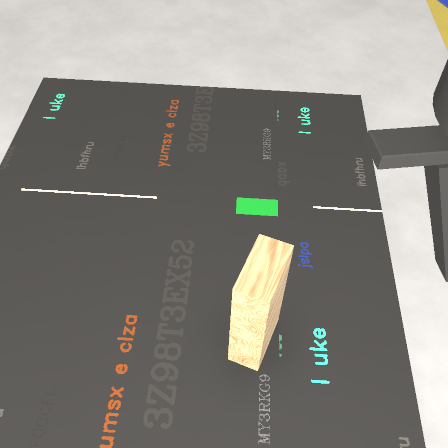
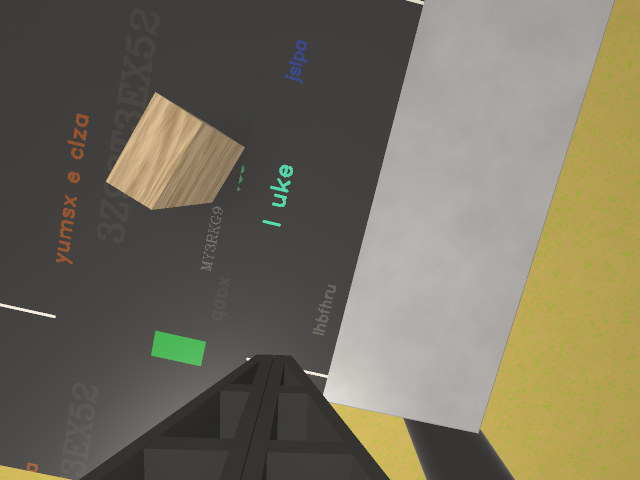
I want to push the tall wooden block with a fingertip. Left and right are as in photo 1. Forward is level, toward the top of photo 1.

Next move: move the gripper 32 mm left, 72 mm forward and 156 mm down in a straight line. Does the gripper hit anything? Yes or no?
Yes
